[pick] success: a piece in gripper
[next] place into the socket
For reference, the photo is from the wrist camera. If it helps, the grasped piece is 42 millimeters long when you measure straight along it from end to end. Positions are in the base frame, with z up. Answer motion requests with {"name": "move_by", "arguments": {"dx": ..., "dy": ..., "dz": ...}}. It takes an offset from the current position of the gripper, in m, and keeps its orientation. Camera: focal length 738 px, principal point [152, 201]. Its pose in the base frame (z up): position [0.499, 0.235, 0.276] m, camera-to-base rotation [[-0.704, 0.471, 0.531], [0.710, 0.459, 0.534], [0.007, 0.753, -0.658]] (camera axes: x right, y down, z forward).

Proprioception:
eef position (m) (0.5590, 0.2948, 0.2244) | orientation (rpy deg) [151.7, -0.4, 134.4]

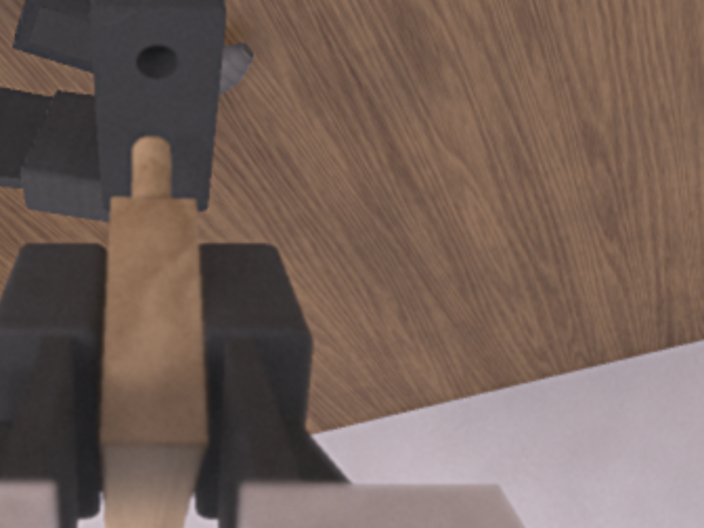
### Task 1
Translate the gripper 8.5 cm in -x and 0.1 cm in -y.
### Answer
{"name": "move_by", "arguments": {"dx": -0.0850, "dy": -0.0010, "dz": 0.0000}}
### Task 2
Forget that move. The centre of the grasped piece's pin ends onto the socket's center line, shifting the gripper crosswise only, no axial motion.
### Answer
{"name": "move_by", "arguments": {"dx": -0.0037, "dy": -0.0020, "dz": 0.0000}}
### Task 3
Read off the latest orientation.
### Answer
[151.7, -0.4, 134.4]
